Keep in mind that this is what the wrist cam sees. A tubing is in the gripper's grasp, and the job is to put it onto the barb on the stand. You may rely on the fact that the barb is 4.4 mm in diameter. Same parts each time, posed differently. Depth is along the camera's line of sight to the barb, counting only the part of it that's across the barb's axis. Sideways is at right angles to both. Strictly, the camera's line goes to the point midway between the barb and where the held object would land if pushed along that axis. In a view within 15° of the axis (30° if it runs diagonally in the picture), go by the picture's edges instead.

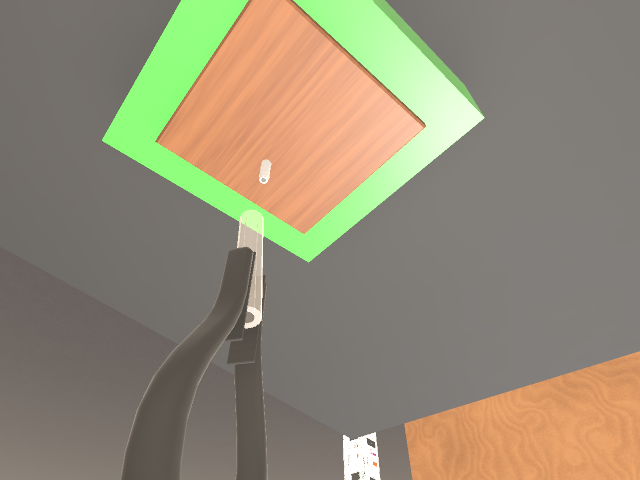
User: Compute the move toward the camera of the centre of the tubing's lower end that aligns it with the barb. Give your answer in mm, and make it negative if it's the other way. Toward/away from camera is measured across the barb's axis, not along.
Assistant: 4.2
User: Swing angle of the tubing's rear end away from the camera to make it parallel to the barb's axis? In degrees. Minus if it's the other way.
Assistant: 8
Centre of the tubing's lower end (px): [251, 219]

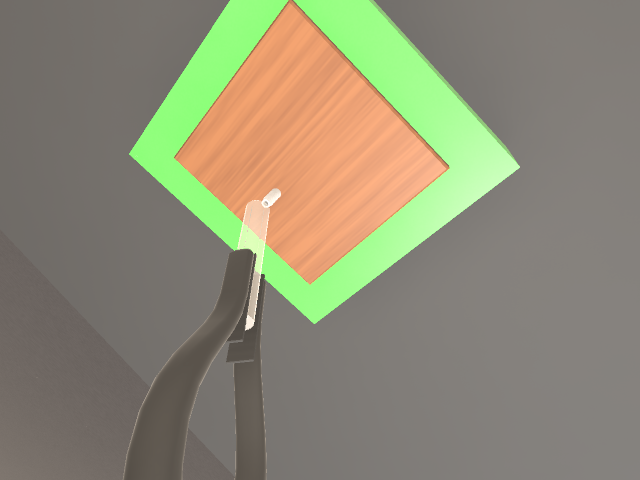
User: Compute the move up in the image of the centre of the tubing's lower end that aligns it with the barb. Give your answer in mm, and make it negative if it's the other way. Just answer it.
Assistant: 0.2
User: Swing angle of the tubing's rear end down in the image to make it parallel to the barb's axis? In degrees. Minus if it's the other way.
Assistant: -17
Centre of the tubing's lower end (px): [257, 208]

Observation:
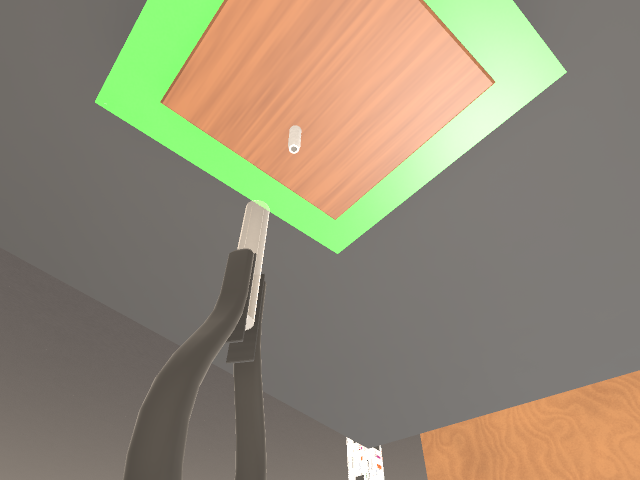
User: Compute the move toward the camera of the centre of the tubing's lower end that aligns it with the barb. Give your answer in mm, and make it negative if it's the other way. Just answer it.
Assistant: 28.1
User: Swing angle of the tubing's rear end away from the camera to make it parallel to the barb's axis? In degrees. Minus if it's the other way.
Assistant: 0
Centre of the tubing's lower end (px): [257, 208]

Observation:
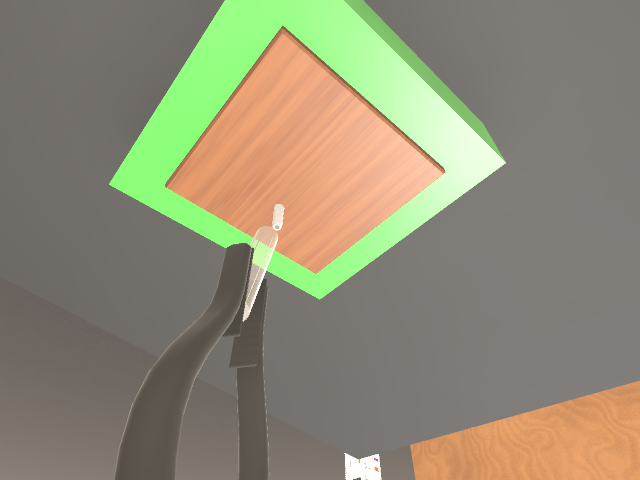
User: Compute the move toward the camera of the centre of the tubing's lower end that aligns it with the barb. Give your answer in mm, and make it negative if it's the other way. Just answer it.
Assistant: 1.8
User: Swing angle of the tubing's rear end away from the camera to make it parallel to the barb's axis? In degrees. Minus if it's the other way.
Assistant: 18
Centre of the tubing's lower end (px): [267, 236]

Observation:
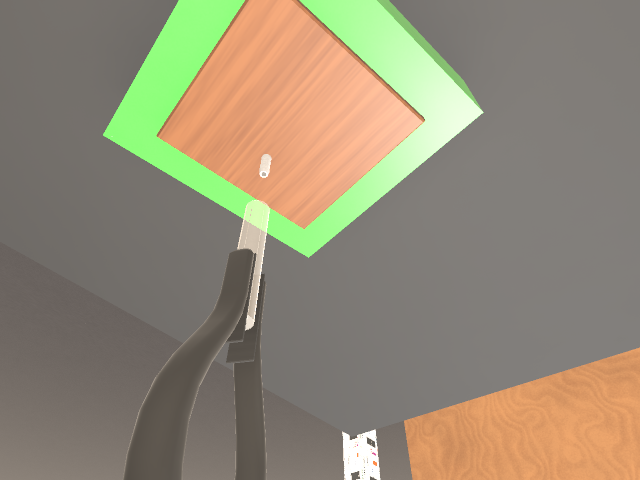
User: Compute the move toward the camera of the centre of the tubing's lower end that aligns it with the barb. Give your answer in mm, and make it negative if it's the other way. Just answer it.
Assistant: 0.0
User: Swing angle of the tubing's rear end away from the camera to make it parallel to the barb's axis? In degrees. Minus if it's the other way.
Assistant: 0
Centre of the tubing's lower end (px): [257, 208]

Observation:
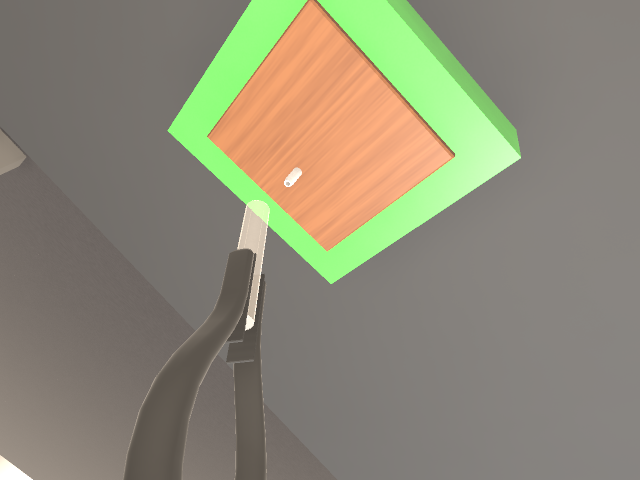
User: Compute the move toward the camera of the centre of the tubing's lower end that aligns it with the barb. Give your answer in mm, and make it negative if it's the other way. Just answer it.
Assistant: -2.6
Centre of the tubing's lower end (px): [257, 208]

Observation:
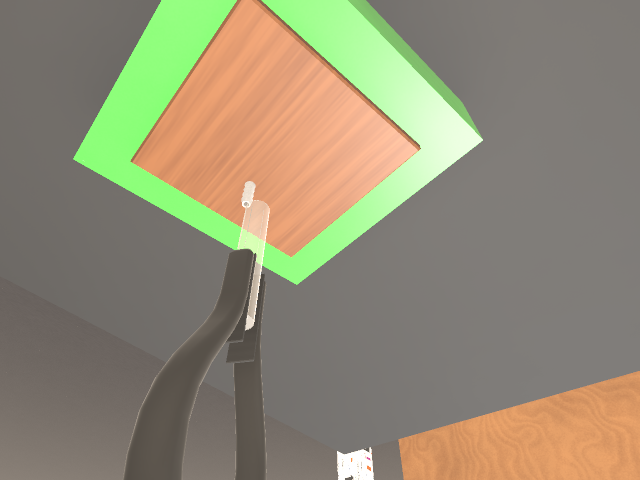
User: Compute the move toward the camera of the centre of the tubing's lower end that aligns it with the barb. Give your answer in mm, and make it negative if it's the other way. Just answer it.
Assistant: -2.3
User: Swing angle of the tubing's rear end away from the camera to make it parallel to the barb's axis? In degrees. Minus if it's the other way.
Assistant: 0
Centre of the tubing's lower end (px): [257, 208]
